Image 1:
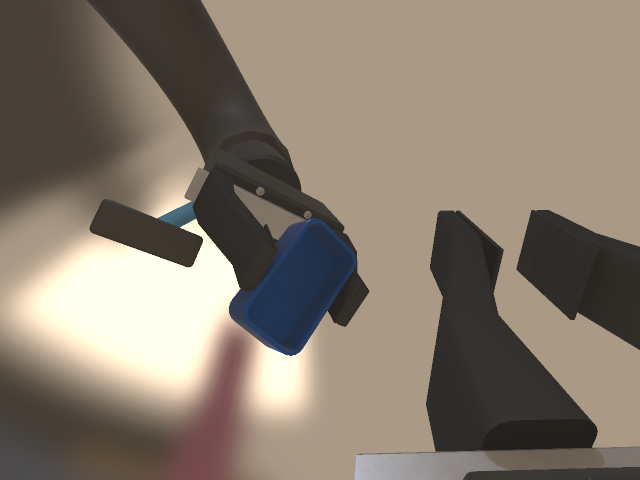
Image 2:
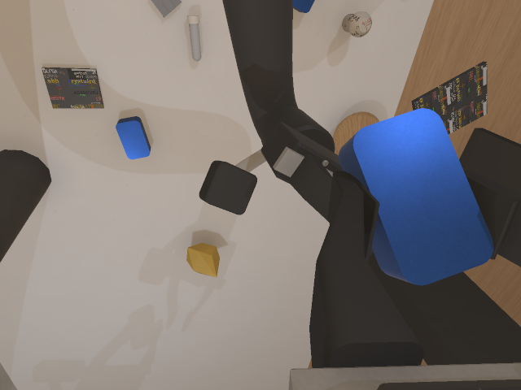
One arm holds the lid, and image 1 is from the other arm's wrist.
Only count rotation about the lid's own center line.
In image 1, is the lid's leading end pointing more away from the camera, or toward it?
Toward
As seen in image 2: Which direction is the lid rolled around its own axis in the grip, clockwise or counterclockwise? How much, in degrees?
18° counterclockwise
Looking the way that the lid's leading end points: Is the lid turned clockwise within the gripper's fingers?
No
